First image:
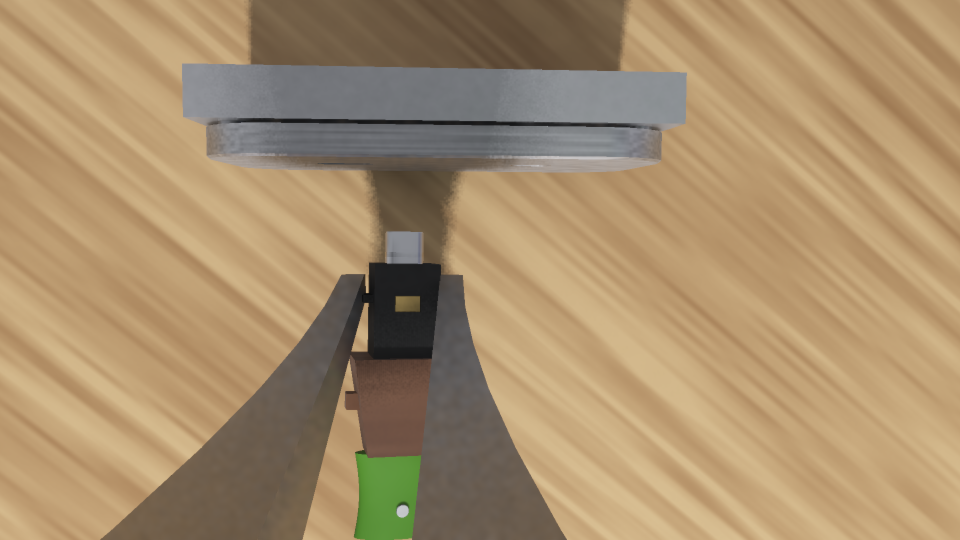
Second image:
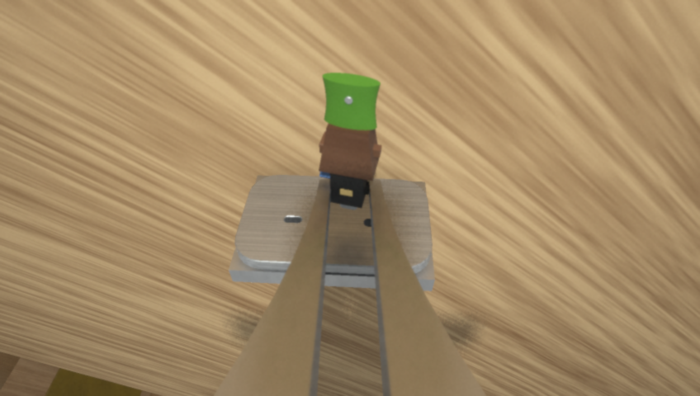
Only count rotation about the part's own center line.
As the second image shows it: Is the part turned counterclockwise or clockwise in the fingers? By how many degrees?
14° clockwise

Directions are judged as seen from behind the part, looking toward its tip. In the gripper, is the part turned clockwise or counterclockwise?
Clockwise

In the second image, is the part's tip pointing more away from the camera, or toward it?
Away

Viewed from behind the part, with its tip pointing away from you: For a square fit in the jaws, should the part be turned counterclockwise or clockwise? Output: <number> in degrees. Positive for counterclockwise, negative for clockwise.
14

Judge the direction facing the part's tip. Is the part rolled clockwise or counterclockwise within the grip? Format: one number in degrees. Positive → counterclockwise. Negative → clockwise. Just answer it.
14
